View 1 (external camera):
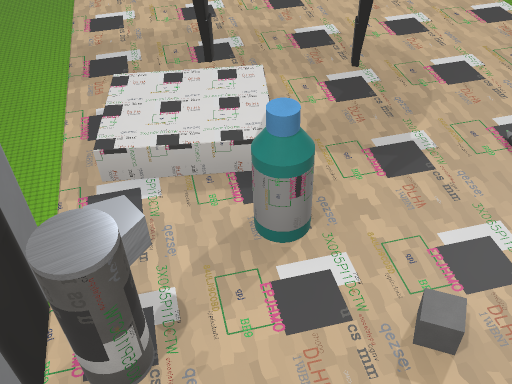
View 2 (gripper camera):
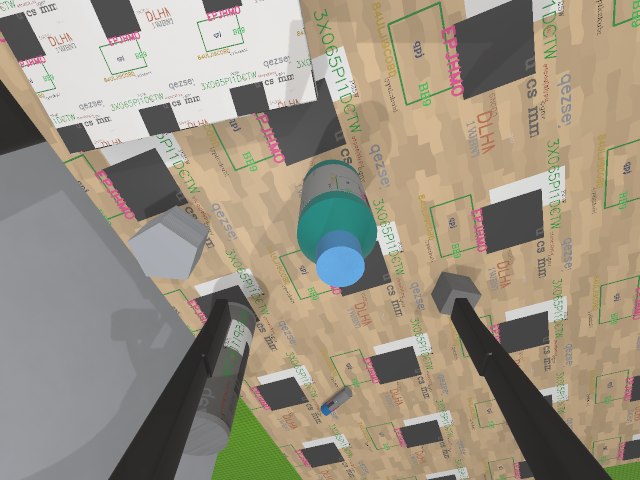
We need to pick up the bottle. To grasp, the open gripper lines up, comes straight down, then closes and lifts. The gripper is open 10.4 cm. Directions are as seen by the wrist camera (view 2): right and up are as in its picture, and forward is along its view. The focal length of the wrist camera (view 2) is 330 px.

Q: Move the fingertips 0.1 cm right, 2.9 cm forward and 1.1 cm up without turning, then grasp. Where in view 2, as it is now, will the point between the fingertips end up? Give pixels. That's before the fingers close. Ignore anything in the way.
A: (339, 278)

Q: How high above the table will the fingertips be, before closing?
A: 13.8 cm

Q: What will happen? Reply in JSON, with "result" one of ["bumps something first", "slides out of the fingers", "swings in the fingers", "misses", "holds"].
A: {"result": "misses"}

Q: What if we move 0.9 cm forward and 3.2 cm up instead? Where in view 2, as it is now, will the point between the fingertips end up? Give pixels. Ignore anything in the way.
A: (339, 239)

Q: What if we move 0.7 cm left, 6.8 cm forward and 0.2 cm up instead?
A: (324, 284)
